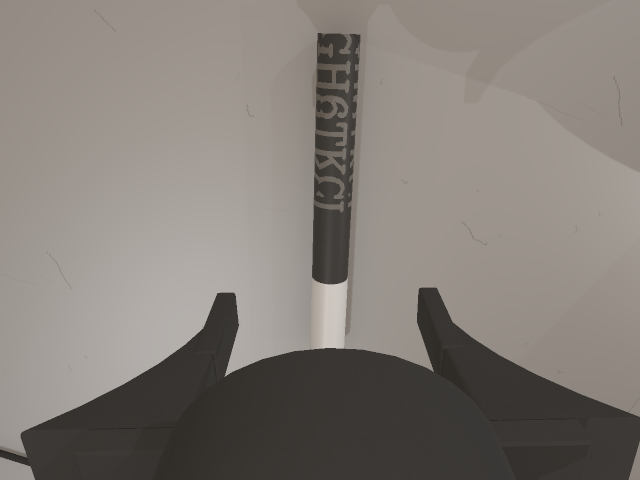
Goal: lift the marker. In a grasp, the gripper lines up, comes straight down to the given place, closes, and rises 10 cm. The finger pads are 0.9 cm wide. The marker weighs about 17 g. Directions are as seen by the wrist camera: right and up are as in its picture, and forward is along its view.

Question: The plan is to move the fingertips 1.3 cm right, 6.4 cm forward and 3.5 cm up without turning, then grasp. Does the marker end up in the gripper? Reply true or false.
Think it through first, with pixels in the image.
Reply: Open fingertips: (292, 205) and (417, 201)
Their height above the table: 0.6 cm
Way in: clear.
The fingers overlap it by 1.0 cm from their tips.
Width at the pads: 1.5 cm
Once gripped, the pads press on it head-on.
Weight: about 17 g
Center of mass: (332, 213), 0.3 cm horizontally from the middle of where it's gripped
The pads can hold that.
Answer: true

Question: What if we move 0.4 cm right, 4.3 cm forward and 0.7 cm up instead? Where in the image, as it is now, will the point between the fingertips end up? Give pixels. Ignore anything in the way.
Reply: (334, 274)

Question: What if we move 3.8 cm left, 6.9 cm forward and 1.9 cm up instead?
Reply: (237, 242)

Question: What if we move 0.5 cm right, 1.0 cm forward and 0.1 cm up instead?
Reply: (344, 301)

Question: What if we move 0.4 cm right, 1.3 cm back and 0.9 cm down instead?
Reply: (341, 345)
